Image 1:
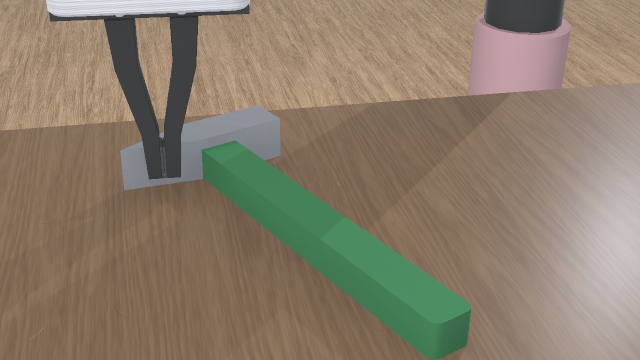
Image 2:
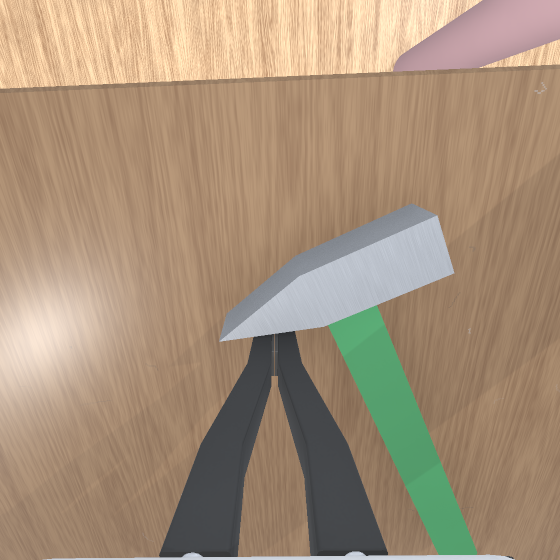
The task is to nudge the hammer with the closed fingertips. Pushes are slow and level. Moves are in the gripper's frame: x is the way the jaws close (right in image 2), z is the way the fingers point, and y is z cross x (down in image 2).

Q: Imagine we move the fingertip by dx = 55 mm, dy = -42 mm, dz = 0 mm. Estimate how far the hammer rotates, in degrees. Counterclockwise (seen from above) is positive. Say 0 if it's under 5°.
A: -17

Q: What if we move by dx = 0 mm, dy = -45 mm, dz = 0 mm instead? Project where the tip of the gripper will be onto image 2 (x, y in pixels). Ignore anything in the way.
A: (275, 257)

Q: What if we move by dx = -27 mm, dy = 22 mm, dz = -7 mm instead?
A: (223, 381)
